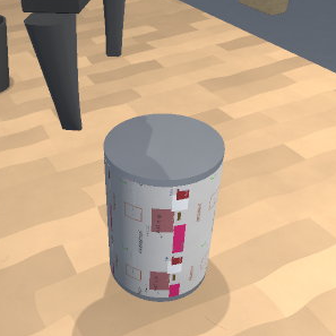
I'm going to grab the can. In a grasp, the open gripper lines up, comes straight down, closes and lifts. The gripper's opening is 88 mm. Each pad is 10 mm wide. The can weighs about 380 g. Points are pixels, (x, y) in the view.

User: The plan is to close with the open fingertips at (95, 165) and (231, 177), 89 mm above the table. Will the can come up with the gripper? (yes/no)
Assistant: yes
